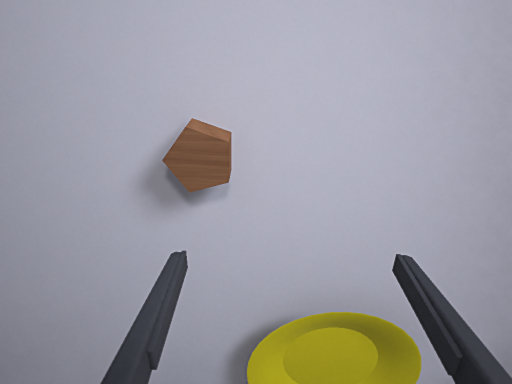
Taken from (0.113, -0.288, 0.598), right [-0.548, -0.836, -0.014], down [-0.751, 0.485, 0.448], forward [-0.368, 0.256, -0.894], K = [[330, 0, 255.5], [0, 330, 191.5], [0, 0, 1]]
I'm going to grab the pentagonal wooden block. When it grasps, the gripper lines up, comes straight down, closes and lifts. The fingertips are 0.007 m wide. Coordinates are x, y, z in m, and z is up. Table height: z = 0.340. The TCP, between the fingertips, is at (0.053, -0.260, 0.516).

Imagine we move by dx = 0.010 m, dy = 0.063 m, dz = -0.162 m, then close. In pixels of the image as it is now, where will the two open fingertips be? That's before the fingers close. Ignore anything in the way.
(158, 156) and (239, 157)

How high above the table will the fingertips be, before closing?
0.014 m

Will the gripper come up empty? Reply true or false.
false
